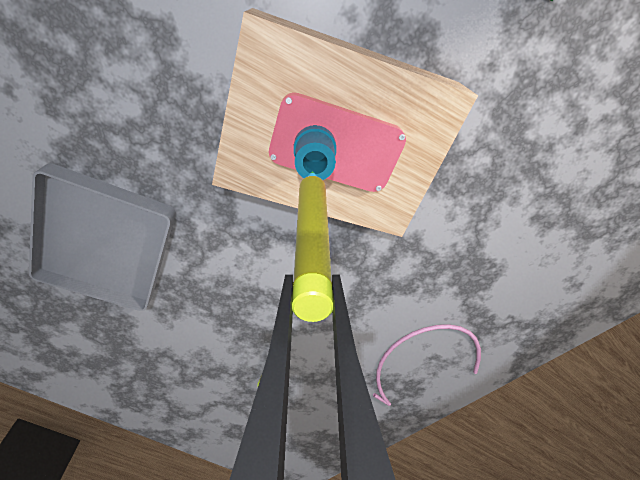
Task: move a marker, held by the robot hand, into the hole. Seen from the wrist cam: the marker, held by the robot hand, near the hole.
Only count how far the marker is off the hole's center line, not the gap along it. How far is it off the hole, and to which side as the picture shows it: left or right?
2 mm to the left
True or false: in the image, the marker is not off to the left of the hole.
False
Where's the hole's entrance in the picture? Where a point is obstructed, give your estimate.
(315, 162)
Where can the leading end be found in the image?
(312, 172)
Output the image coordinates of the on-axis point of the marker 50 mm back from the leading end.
(312, 206)
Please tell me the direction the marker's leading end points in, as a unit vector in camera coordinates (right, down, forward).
[0.00, -0.56, 0.83]
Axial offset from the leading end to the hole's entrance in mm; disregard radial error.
22 mm
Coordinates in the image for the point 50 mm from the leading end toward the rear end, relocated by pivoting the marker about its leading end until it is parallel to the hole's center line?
(312, 206)
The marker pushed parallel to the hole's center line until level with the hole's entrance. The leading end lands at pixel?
(312, 161)
